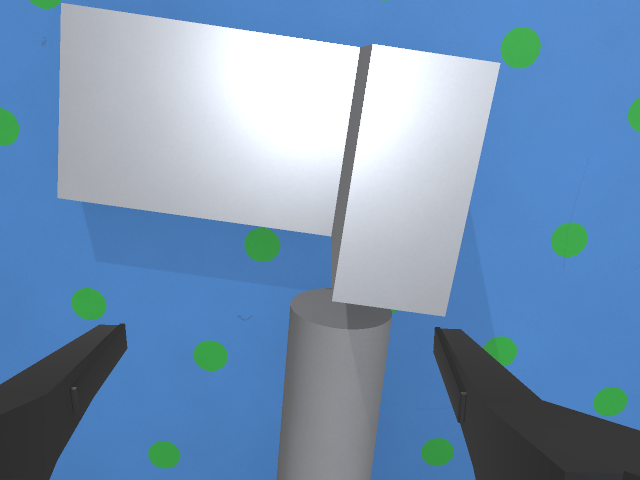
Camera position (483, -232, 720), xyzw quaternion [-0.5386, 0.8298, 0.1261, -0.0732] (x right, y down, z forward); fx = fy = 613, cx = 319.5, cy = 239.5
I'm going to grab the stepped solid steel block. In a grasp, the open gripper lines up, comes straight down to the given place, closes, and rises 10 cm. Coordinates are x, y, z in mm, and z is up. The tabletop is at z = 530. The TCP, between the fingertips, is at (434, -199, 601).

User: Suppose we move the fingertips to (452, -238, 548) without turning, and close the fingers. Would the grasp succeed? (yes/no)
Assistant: yes

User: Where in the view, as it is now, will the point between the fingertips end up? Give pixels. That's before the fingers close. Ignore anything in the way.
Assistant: (392, 149)

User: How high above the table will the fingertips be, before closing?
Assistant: 18 mm

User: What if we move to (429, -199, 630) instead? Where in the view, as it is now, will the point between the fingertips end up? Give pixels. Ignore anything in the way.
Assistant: (277, 436)

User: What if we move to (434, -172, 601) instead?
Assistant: (170, 382)

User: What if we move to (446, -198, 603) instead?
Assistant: (249, 295)
